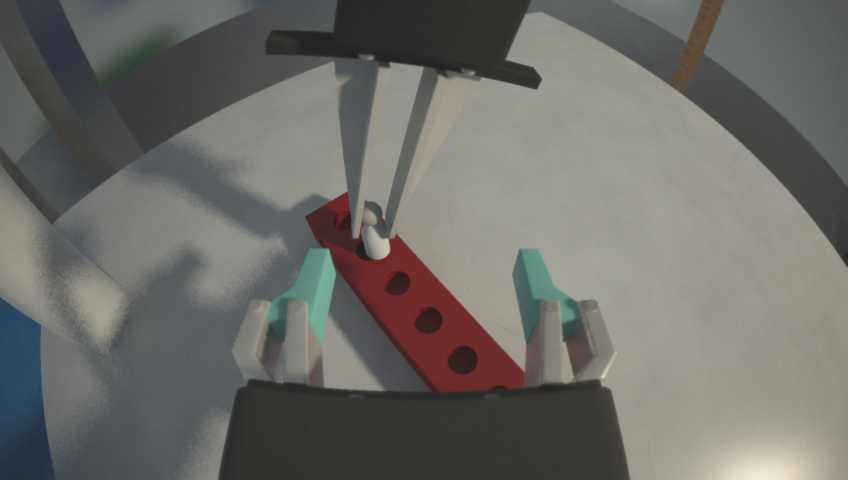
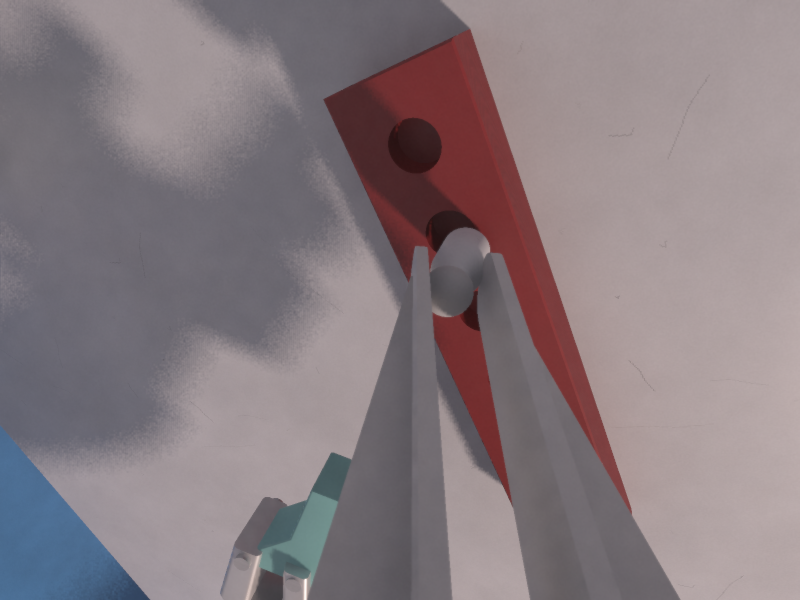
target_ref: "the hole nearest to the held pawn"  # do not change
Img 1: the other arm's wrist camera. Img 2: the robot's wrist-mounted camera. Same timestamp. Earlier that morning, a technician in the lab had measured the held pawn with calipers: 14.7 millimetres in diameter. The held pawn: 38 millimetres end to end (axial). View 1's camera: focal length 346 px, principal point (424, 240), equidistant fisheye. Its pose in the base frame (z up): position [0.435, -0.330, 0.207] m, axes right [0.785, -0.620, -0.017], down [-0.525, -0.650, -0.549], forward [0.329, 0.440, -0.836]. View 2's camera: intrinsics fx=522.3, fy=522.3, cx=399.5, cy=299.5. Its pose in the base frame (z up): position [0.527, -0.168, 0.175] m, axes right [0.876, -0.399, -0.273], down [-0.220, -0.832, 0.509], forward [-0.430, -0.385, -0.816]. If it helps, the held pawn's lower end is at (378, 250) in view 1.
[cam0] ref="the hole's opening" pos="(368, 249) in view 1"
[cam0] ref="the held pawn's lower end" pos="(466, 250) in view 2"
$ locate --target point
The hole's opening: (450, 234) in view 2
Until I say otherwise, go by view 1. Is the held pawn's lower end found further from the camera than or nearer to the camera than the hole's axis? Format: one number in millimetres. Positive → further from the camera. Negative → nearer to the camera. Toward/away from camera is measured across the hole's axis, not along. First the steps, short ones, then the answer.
View 1: leading end at (378, 250), hole at (368, 249)
View 2: leading end at (466, 250), hole at (450, 234)
Let g be the gap along the axis, d the offset away from view 1's camera, and s the offset to the right in view 1
s ≈ 5.3 mm
In view 1 it looks -1.9 mm out along the axis: 0.55 g + 0.84 d - 0.02 s = -1.9
In view 2 it looks 2.2 mm out along the axis: 0.45 g - 0.82 d - 0.36 s = 2.2
Solving: g = 2.4 mm, d = -3.7 mm
So: -3.7
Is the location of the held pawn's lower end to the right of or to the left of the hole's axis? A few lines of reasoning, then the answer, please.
Leading end at (378, 250), hole at (368, 249)
Gap along the axis ≈ 2.4 mm
Pushed straight in, it lands at (378, 252)
Its miss has a component of 8.6 px to the right
Scale that way ≈ 1.63 px/mm
Offset = 8.6 / 1.63 = 5.3 mm
So: right
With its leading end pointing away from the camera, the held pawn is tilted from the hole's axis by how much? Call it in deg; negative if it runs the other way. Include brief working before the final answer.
Leading end at (378, 250)
30 mm back along its center line: (370, 216)
If it were straight, that would be at (371, 220)
The difference has a component of 4.9 px further from the camera
At about 1.47 px/mm, that's 4.9 / 1.47 = 3.3 mm
Its rear end leans asin(3.3 / 30) = 6° that way, so its leading end points nearer to the camera
So: -6
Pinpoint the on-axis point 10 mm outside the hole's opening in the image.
(366, 240)
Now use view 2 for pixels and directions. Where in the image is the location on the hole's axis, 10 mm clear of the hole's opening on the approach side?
(444, 248)
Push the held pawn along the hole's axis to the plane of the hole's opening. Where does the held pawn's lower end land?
(467, 246)
